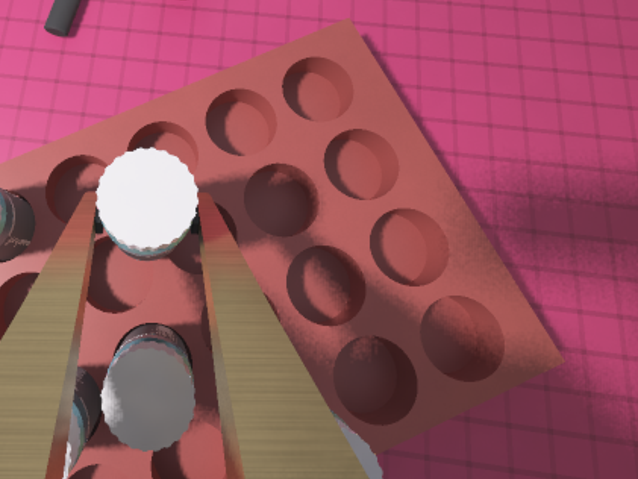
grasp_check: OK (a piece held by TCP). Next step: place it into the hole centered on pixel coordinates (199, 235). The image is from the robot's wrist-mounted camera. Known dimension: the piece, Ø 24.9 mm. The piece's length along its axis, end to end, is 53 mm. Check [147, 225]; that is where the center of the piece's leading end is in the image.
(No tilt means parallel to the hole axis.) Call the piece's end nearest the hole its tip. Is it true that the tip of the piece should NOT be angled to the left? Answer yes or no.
yes
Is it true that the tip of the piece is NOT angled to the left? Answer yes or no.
no
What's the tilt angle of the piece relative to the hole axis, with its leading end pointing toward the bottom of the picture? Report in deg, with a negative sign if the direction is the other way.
+1
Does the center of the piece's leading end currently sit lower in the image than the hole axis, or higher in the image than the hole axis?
higher
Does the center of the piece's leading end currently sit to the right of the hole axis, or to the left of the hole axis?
left
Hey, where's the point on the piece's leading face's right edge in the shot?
[176, 225]
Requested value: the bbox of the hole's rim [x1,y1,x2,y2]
[161, 198, 237, 274]
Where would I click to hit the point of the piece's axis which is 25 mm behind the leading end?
[147, 214]
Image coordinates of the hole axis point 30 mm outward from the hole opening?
[207, 226]
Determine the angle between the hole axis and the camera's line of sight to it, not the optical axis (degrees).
7
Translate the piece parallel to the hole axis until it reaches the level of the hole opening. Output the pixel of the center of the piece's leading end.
[147, 227]
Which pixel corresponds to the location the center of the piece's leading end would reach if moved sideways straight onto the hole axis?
[200, 234]
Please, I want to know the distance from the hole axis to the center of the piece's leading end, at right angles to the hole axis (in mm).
19.1
